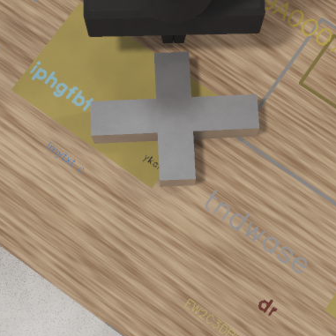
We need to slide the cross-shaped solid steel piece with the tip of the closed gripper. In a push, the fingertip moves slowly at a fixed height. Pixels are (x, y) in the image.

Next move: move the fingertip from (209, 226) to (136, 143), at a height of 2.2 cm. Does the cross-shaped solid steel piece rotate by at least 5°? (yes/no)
yes
